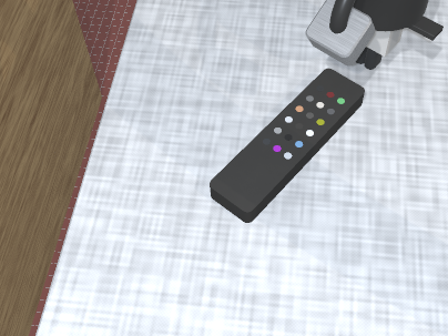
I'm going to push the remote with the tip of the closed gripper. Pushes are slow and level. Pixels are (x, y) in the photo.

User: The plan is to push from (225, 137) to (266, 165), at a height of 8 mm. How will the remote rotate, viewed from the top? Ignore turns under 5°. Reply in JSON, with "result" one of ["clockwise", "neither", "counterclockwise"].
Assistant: {"result": "counterclockwise"}
